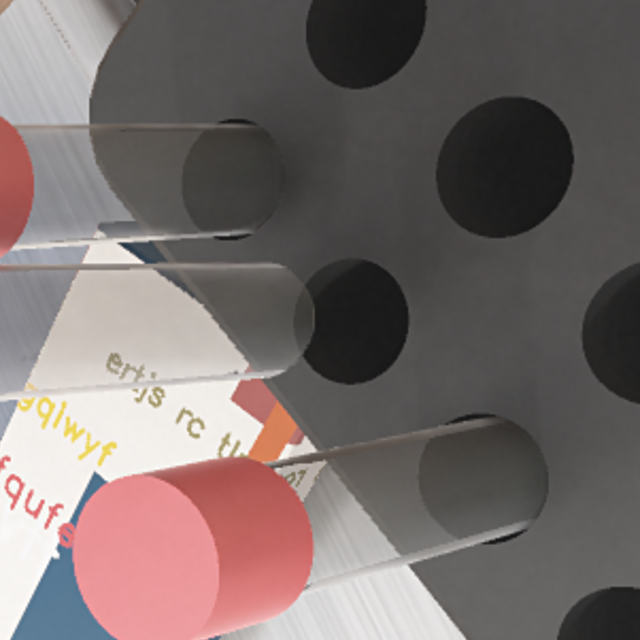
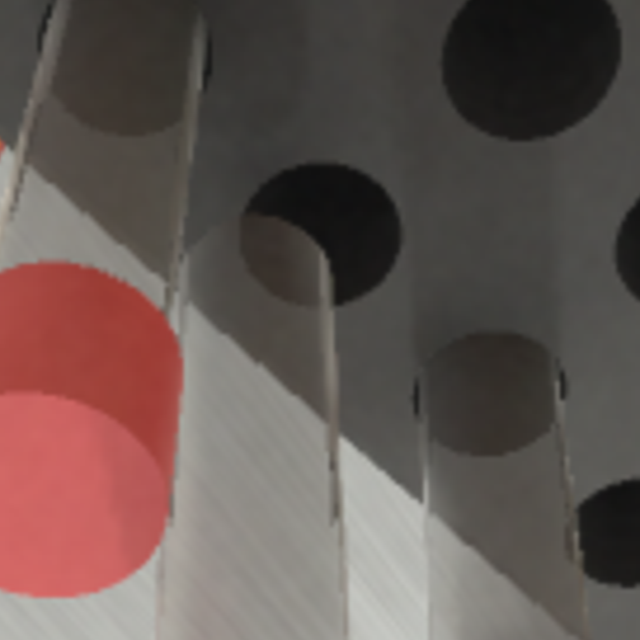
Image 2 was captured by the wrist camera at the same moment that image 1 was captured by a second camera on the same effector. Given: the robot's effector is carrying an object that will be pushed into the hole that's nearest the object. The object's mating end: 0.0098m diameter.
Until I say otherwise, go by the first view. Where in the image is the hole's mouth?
[349, 321]
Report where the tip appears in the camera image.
[267, 320]
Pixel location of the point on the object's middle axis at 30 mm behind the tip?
[41, 330]
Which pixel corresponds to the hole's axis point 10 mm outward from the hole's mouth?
[280, 330]
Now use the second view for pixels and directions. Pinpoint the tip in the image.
[254, 279]
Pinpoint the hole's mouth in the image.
[320, 237]
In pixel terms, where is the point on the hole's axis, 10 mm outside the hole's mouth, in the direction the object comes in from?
[317, 323]
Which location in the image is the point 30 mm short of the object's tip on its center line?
[252, 575]
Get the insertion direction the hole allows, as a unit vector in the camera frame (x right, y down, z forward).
[0.07, -0.74, 0.67]
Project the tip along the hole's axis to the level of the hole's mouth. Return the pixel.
[257, 230]
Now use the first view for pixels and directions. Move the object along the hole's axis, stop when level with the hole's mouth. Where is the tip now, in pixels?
[306, 315]
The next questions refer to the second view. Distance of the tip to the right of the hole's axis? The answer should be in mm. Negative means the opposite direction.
-4.2
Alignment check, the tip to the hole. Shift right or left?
Right
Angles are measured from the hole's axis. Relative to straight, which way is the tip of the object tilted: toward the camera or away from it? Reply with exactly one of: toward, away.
away
